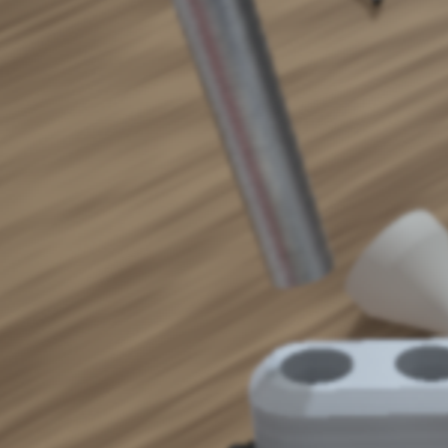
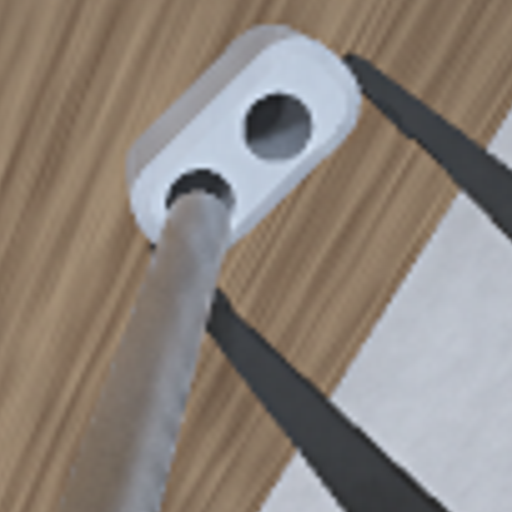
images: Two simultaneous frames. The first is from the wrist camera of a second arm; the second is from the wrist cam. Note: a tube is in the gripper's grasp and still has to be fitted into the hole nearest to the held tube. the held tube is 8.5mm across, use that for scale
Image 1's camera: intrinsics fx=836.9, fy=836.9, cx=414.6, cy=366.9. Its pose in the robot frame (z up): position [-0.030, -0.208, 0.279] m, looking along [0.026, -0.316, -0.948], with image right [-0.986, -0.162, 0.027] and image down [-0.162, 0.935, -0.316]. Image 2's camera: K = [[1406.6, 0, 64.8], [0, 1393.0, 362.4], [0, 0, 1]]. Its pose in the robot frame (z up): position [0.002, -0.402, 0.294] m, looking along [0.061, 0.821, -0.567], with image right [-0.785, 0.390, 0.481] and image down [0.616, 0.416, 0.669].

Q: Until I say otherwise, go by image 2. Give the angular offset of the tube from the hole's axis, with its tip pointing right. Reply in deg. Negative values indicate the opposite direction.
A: 11
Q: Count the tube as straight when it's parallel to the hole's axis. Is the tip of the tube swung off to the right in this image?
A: Yes.
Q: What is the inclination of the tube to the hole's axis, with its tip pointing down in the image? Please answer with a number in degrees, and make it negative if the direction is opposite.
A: -8
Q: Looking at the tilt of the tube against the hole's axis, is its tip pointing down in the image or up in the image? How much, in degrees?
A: 8 degrees up
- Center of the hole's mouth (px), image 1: (317, 365)
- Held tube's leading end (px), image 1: (302, 272)
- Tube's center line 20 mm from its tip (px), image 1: (250, 112)
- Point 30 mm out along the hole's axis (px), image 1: (300, 133)
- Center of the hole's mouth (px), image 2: (200, 203)
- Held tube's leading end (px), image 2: (198, 222)
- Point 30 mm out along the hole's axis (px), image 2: (223, 252)
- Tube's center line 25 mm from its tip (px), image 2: (176, 294)
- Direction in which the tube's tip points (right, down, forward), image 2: [0.19, -0.43, 0.88]
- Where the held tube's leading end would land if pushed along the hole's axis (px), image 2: (190, 203)
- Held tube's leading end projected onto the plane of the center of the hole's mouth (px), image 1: (309, 361)
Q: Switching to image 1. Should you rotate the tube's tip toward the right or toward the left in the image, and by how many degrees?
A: Toward the left, 13°
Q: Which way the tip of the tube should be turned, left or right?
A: It should be turned to the left.
